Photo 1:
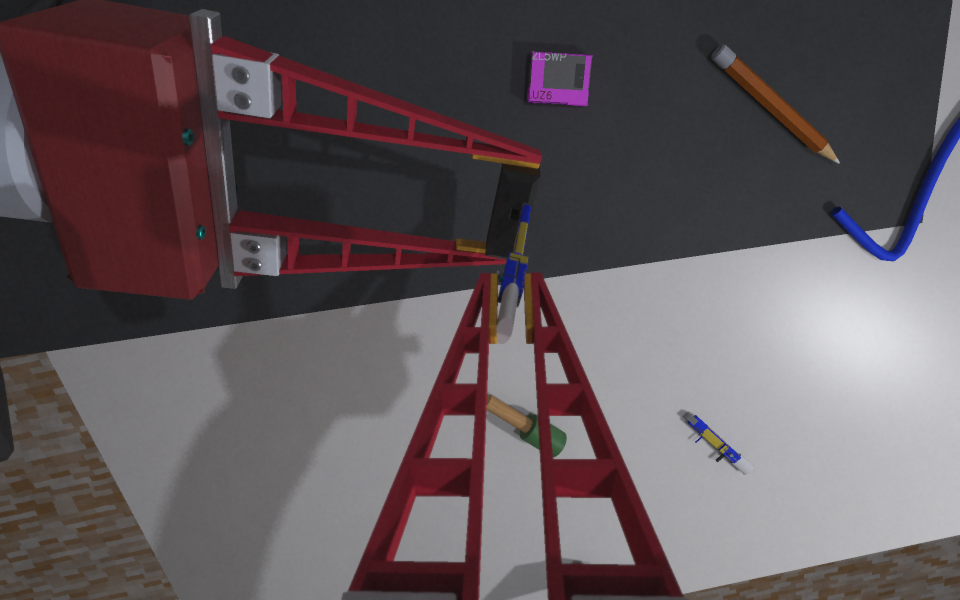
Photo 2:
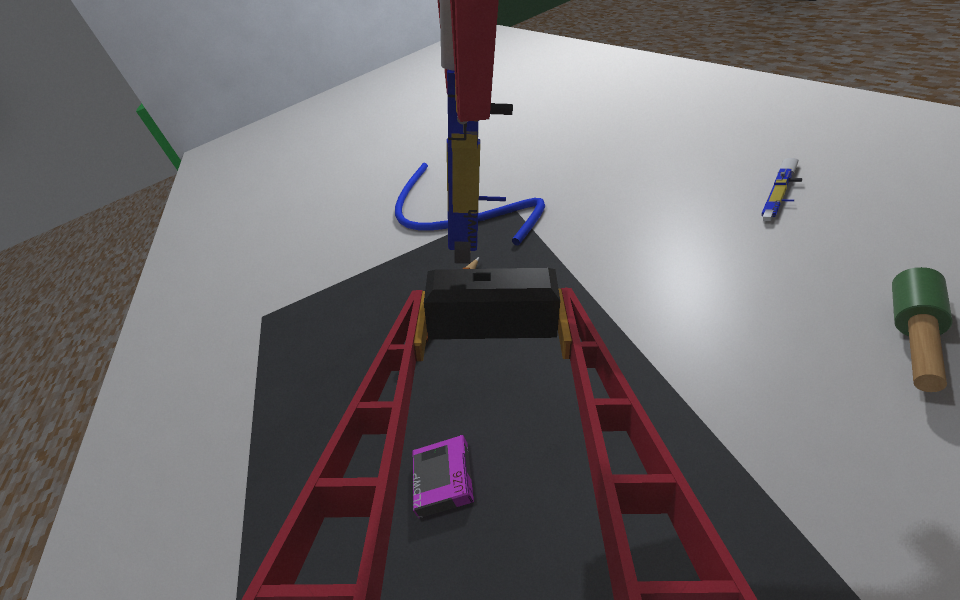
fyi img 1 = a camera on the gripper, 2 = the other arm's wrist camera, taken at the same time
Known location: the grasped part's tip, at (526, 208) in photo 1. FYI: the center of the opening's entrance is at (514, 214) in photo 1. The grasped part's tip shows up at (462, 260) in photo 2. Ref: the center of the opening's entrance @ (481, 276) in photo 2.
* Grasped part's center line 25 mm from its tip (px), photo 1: (519, 245)
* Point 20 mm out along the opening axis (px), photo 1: (514, 241)
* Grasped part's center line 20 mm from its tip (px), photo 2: (463, 198)
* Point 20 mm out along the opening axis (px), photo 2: (479, 213)
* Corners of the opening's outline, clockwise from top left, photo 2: (473, 273), (489, 273), (490, 280), (473, 280)
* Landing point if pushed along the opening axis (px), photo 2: (463, 270)
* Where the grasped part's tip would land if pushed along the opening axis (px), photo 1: (525, 203)

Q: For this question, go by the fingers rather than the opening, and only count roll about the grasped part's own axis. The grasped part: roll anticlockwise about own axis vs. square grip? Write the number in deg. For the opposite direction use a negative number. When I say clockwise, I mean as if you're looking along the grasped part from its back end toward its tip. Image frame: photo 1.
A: -13

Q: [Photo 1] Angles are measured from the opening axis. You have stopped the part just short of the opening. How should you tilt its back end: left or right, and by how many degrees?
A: Right, 5°

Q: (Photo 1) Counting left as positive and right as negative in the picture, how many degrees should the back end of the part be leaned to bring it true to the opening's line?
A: -5°

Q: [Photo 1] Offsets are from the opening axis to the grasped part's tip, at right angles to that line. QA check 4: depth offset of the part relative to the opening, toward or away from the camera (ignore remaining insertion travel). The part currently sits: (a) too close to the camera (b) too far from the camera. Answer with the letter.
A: a

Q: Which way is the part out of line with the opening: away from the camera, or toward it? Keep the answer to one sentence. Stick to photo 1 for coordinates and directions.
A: It is out of line toward the camera.

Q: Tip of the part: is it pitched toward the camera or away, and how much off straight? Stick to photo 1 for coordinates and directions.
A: Toward, 2°

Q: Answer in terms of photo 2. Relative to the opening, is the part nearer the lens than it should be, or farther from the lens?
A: Farther

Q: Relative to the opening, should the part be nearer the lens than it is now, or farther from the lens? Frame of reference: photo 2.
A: Nearer

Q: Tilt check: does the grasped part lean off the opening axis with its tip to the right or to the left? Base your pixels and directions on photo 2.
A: Left
